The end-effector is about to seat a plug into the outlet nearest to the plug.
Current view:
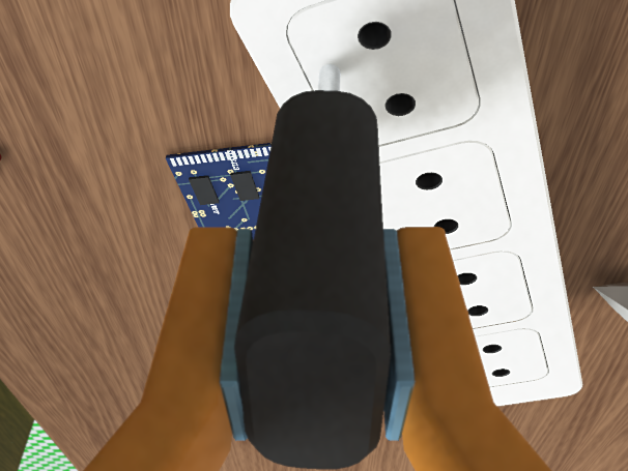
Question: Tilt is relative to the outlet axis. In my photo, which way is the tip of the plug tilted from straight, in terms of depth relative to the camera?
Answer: Away from the camera
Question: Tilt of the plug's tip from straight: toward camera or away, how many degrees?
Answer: Away, 8°
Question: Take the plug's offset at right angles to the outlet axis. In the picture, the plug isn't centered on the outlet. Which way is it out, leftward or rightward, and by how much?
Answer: Leftward, 13 mm
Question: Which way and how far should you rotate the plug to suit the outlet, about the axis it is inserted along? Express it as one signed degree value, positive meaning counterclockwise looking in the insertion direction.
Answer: +20°
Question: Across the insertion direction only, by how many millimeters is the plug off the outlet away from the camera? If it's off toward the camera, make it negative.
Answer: +8 mm
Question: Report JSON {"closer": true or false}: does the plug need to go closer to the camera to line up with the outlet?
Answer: {"closer": true}
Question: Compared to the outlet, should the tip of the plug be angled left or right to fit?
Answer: Left.
